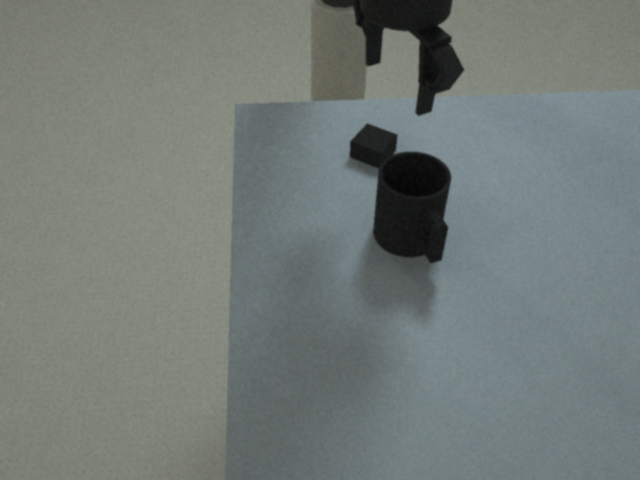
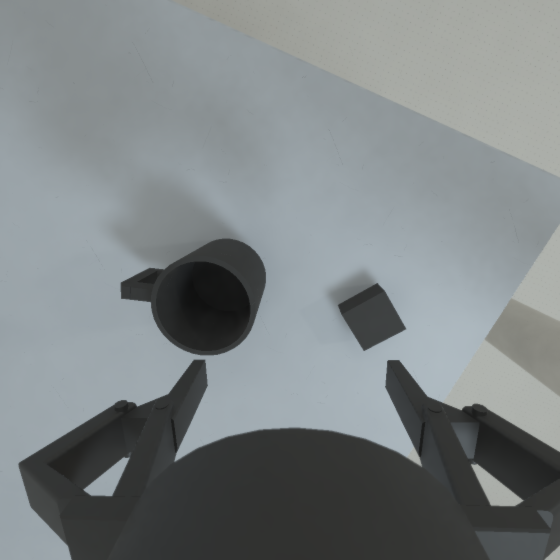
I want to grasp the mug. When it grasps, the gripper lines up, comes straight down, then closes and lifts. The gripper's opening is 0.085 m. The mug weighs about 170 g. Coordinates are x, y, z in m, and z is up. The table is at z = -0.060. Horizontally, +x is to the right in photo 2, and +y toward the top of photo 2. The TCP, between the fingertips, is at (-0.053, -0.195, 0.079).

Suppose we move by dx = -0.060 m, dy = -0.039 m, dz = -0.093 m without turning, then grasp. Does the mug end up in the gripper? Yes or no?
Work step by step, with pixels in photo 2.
Open fingertips: (167, 350) and (272, 351)
Their height above the table: 0.046 m
Way in: clear.
Between the pads: nothing. They close 0.007 m to the side of it.
Answer: No
